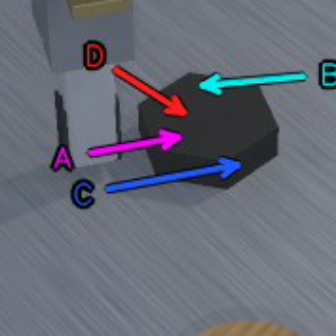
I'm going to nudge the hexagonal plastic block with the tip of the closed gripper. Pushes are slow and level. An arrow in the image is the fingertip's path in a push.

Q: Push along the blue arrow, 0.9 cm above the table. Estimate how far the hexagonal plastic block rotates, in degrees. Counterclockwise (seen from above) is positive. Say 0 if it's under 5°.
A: 24
